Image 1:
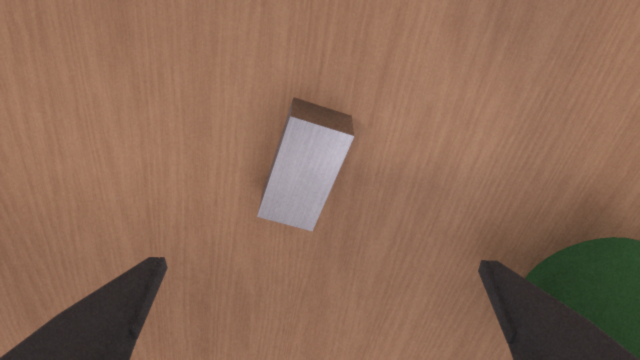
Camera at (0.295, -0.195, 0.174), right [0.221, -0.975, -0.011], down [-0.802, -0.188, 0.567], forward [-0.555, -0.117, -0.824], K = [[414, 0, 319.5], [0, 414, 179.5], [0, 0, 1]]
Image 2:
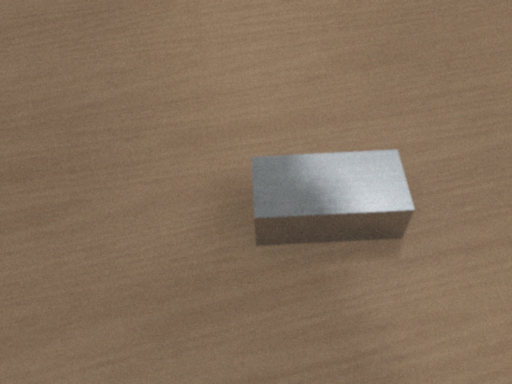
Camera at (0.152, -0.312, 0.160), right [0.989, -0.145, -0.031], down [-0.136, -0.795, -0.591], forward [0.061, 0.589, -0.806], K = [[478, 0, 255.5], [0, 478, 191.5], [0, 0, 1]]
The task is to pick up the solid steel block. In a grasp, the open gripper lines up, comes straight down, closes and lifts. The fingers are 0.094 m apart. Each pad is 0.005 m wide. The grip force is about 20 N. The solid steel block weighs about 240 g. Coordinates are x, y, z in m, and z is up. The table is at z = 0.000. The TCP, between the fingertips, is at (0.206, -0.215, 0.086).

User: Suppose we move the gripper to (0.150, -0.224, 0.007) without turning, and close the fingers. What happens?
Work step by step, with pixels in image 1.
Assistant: Open fingertips: (228, 229) and (403, 230)
Their height above the table: 0.007 m
Way in: clear.
Between the pads: nothing. They close 0.008 m to the side of it.
Answer: The fingers miss it, and close on air.

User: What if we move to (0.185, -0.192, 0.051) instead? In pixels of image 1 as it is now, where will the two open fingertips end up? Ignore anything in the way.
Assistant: (133, 224) and (372, 226)
